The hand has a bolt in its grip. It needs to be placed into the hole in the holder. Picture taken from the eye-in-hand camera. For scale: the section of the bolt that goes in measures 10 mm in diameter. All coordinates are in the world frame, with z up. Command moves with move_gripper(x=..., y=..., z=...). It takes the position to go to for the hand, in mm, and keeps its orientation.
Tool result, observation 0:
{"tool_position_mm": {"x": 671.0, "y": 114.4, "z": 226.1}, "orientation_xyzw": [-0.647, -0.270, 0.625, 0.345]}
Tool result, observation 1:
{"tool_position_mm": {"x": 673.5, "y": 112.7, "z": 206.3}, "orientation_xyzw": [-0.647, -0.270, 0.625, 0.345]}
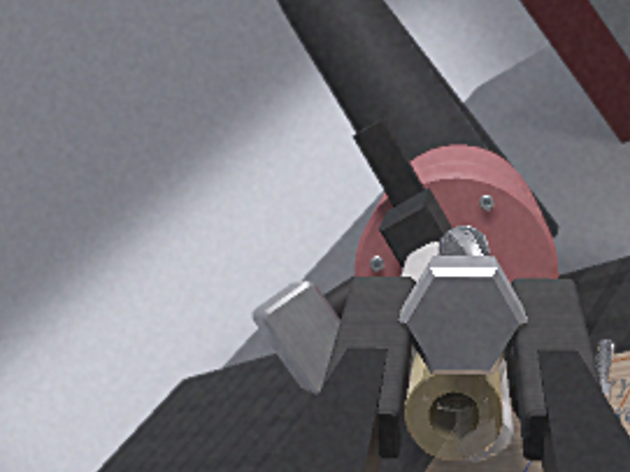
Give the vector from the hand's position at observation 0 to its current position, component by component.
{"x": 2.5, "y": -1.7, "z": -19.8}
